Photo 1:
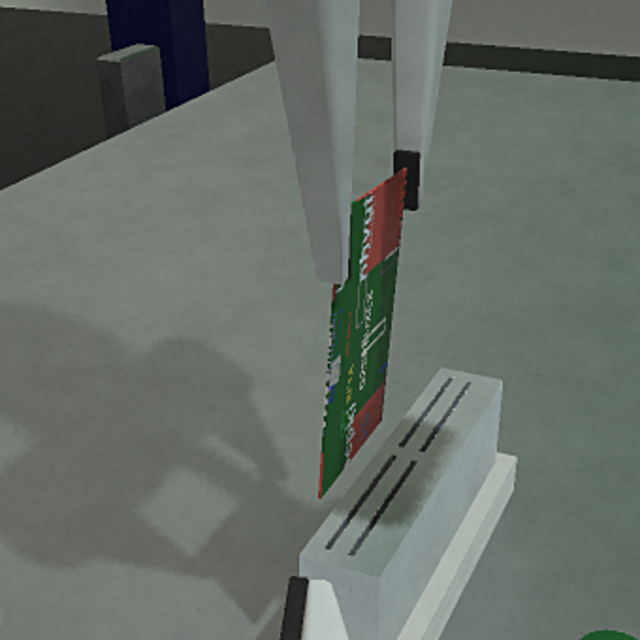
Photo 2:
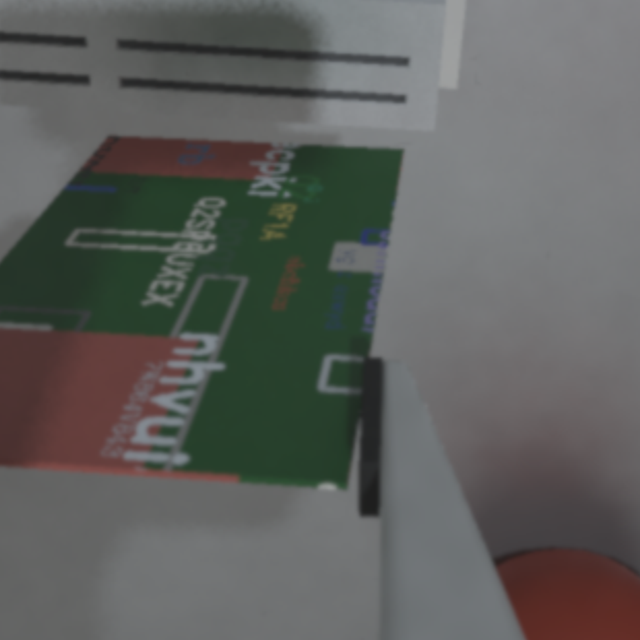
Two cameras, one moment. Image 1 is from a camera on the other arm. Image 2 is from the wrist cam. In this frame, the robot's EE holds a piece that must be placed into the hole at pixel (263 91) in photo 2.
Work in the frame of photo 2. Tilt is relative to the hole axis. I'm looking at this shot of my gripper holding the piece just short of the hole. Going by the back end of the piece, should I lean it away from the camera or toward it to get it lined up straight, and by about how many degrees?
Away from the camera, 2°
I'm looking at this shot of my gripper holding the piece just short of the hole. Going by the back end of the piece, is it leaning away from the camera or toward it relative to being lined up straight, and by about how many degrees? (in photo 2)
Toward the camera, 2°
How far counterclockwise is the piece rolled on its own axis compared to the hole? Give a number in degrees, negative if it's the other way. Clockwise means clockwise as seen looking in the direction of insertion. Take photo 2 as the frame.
3
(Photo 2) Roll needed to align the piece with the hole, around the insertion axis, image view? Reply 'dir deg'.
cw 3
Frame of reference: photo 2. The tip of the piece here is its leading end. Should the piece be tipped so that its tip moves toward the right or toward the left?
Its tip should move toward the left.
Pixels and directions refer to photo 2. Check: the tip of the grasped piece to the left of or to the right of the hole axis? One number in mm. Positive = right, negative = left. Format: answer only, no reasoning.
1.2
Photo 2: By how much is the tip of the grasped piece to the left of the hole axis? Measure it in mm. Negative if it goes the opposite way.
-1.2
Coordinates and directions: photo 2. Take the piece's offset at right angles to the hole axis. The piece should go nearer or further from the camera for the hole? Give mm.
Nearer, 3.5 mm.
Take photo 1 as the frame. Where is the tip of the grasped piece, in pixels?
[352, 457]
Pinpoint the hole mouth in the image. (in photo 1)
[363, 498]
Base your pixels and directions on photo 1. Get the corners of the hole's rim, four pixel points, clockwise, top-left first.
[391, 455], [396, 456], [330, 547], [325, 546]
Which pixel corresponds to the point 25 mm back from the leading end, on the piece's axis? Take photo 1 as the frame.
[358, 386]
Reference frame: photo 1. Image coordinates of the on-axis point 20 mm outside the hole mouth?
[363, 446]
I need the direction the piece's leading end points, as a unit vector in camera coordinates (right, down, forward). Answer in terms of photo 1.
[-0.10, 0.88, 0.47]
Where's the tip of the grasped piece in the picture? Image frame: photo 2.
[255, 143]
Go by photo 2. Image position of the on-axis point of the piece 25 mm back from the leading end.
[223, 205]
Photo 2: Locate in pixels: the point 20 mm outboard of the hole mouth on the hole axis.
[250, 136]
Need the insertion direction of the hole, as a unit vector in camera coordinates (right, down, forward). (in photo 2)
[0.00, -0.48, 0.88]
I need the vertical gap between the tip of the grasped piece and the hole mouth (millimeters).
15.3
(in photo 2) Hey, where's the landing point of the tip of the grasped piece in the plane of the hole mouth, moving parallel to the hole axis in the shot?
[265, 108]
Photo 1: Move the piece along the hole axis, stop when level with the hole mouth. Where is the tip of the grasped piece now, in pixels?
[352, 496]
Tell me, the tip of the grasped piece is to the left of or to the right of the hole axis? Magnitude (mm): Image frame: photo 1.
3.5 mm left
